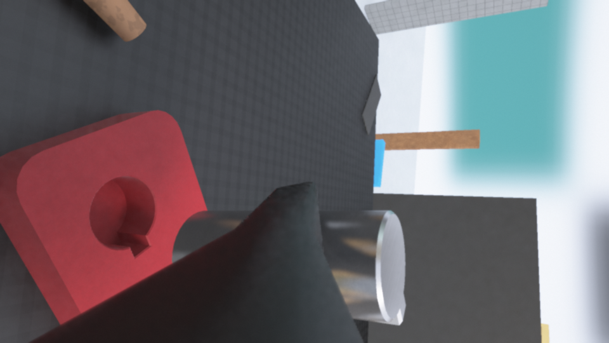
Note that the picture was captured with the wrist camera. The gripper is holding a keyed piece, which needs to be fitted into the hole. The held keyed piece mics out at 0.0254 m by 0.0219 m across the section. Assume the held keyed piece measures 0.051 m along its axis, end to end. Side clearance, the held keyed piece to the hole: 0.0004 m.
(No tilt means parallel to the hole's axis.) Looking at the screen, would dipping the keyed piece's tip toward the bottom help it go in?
No
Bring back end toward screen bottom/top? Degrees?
Toward screen bottom, 3°
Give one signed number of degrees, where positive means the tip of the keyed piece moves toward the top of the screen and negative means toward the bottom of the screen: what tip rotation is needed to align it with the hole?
3
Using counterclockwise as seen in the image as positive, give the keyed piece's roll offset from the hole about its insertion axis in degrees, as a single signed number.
4
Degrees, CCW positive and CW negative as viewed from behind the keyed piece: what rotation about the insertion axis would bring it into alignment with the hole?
-4°
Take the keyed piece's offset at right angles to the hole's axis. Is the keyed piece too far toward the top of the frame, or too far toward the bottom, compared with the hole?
Too far toward the bottom
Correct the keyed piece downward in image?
No
